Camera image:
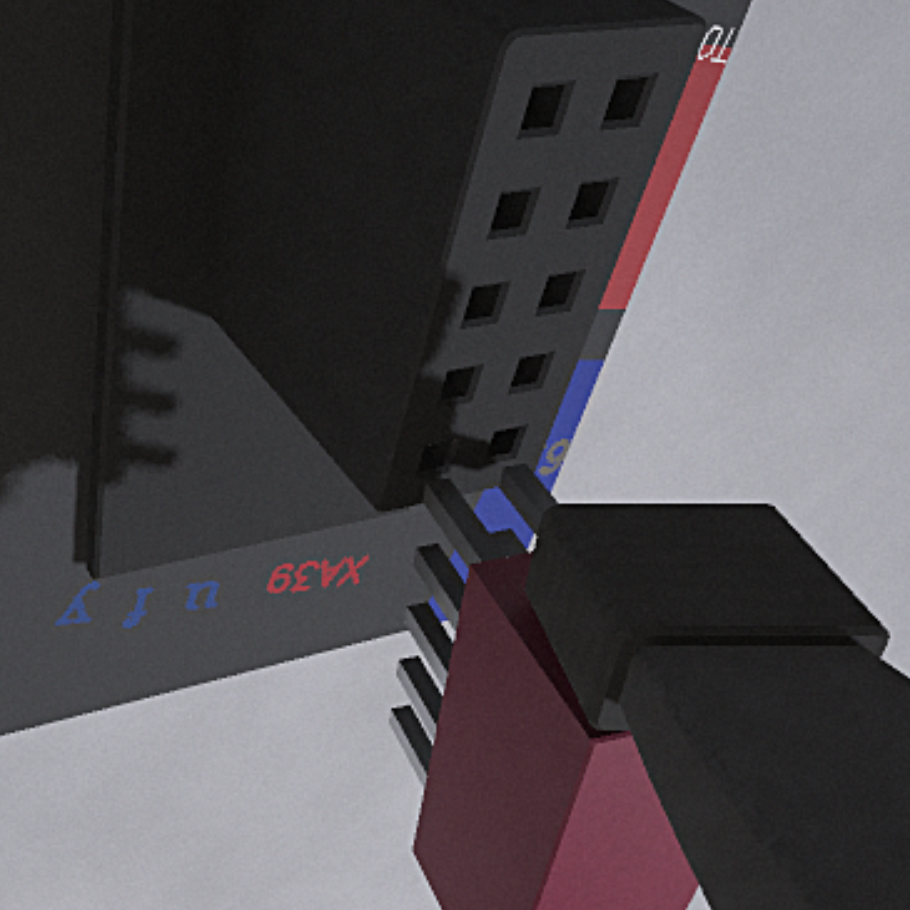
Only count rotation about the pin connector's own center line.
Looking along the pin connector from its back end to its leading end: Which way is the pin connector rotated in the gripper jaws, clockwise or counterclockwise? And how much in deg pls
5 degrees counterclockwise

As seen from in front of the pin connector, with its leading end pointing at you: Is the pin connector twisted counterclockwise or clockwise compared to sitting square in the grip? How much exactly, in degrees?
5 degrees clockwise
